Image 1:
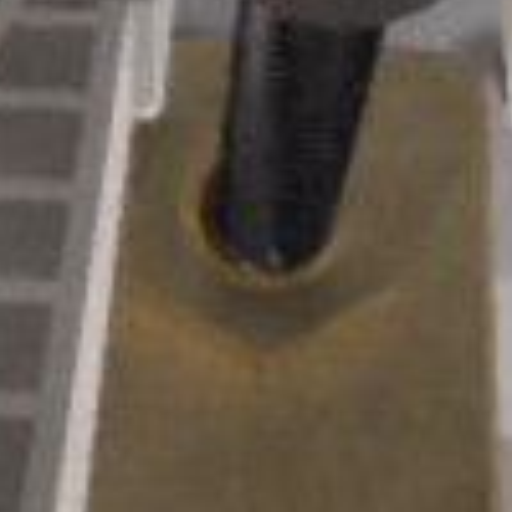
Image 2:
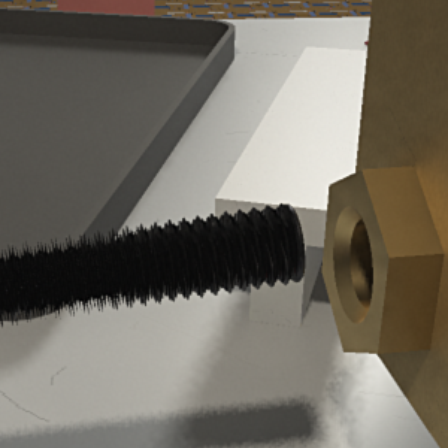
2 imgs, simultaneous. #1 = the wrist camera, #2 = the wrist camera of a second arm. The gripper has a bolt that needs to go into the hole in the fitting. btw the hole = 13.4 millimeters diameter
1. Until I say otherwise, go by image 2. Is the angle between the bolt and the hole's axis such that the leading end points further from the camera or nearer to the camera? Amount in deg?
nearer, 2.4°
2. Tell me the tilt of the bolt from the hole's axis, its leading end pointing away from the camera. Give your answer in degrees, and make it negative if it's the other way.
-2.4
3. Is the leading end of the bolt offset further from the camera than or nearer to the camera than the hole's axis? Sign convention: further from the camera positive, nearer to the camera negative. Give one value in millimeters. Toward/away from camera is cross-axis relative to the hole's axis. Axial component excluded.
-2.0
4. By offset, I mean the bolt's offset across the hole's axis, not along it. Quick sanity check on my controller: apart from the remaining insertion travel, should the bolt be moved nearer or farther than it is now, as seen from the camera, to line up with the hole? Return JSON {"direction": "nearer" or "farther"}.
{"direction": "farther"}
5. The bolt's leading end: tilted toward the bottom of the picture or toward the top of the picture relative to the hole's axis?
up
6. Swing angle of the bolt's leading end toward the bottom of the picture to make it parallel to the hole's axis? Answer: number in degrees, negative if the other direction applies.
4.2
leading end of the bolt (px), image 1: (271, 218)
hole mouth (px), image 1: (266, 203)
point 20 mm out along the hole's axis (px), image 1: (281, 135)
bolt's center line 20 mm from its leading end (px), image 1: (289, 130)
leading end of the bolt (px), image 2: (294, 242)
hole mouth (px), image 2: (352, 265)
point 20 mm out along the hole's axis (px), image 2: (219, 275)
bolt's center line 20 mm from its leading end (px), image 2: (158, 262)
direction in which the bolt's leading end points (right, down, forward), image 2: [0.99, -0.15, 0.08]
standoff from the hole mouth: 9.0 mm
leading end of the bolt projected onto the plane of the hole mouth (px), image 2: (354, 238)
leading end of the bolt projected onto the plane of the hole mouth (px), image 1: (265, 246)
